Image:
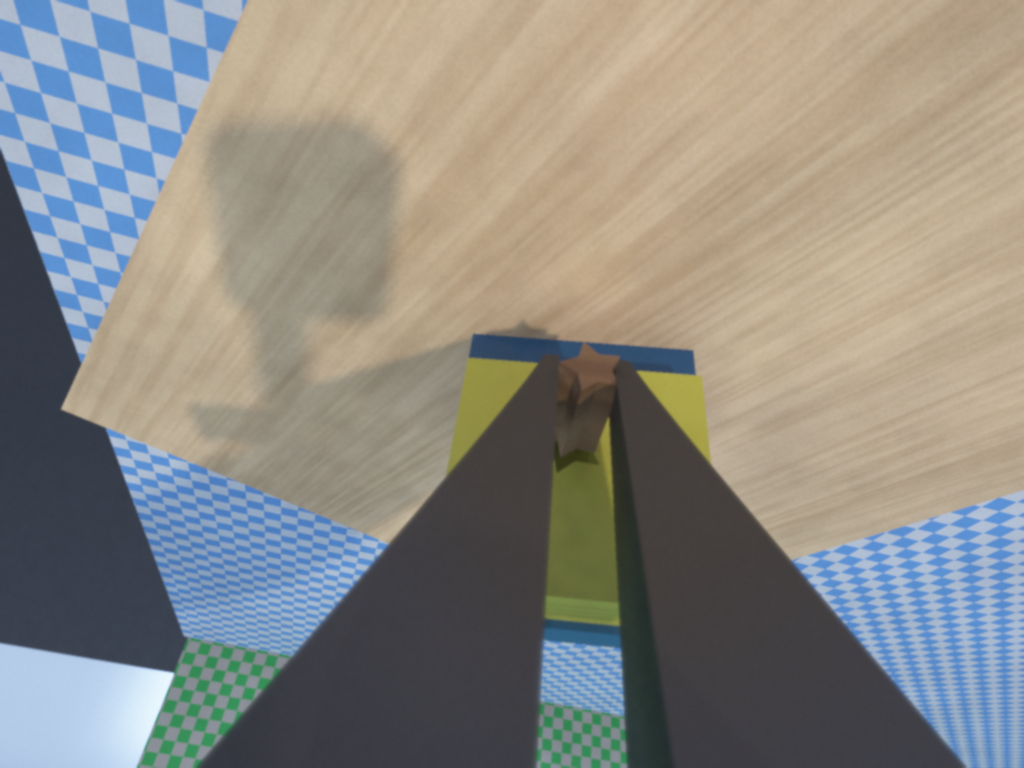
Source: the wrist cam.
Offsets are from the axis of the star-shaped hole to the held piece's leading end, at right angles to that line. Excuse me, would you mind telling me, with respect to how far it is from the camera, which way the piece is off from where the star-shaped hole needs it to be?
Too far from the camera
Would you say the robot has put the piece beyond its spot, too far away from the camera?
Yes
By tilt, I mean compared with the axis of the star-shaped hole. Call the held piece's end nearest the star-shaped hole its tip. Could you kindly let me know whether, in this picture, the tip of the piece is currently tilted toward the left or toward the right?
The tip is tilted toward the left.
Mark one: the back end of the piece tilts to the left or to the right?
right
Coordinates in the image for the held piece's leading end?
[571, 435]
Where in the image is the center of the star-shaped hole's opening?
[570, 444]
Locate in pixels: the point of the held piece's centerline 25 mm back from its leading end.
[591, 372]
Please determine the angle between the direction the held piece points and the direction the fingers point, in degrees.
67 degrees
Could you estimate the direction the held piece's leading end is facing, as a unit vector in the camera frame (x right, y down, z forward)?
[-0.11, 0.62, 0.78]
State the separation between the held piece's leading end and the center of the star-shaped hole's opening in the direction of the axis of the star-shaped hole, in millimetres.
3.2 mm
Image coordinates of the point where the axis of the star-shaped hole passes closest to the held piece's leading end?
[570, 437]
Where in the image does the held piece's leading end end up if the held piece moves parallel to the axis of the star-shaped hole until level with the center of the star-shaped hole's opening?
[570, 442]
